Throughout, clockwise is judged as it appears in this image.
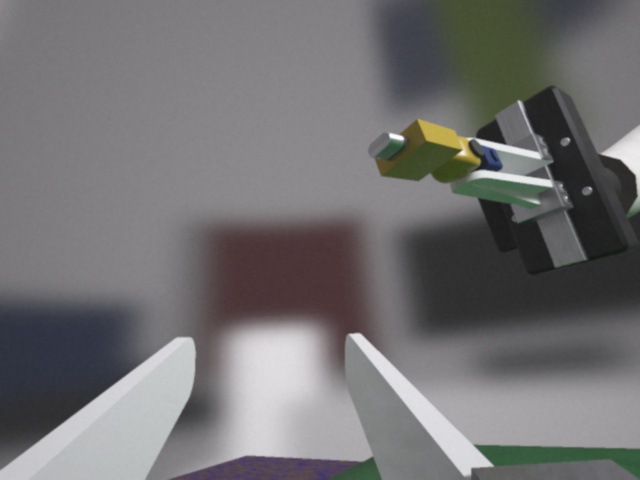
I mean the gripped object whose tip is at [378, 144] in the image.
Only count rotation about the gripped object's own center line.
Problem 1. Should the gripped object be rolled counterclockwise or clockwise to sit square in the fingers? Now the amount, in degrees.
5 deg clockwise
